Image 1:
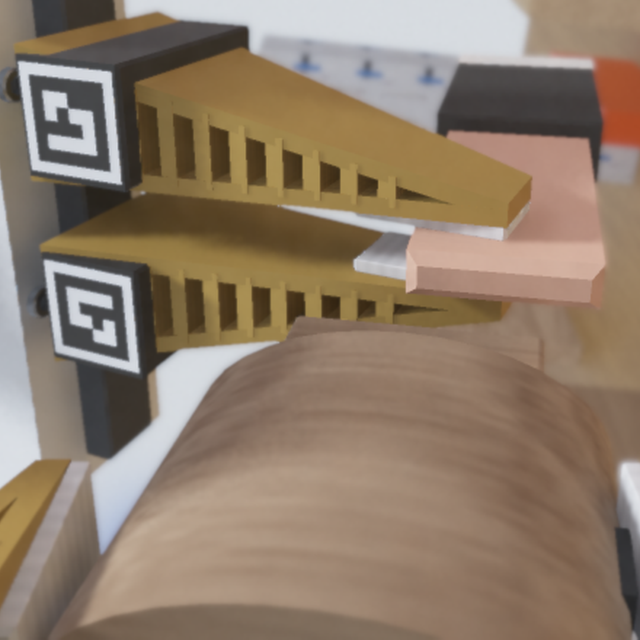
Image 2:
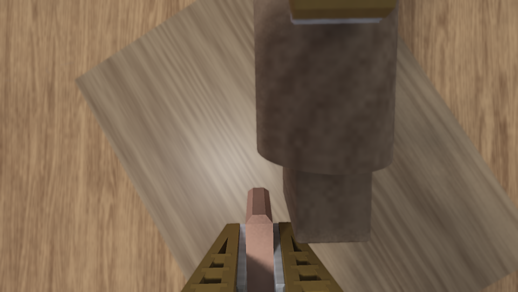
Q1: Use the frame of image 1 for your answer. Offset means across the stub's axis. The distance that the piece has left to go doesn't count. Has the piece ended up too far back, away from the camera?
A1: Yes
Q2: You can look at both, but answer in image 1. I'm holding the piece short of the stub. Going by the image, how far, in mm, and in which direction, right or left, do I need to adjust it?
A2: 8.3 mm, right
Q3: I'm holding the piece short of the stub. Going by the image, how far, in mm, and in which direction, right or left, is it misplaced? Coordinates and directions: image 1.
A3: 8.3 mm, left
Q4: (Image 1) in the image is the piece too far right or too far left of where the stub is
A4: too far left
